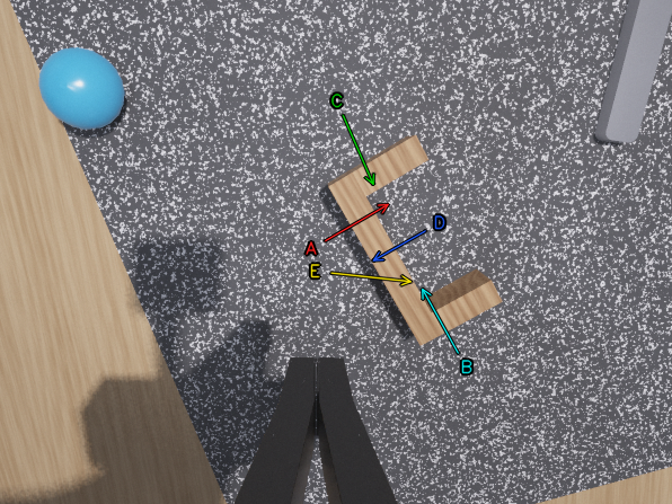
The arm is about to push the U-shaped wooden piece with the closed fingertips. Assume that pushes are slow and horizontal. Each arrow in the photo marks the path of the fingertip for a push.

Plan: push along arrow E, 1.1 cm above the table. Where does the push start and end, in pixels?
From (331, 272) to (410, 281)

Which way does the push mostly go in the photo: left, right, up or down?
right

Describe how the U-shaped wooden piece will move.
It slides, and turns counterclockwise by about 20° (seen from above).
